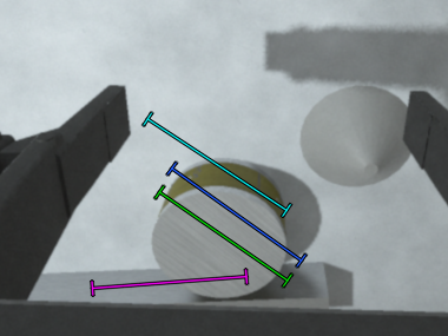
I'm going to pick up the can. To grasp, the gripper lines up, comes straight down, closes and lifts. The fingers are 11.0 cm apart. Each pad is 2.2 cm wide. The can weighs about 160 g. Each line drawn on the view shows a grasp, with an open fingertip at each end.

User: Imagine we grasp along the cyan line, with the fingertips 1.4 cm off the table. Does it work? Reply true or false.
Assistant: false
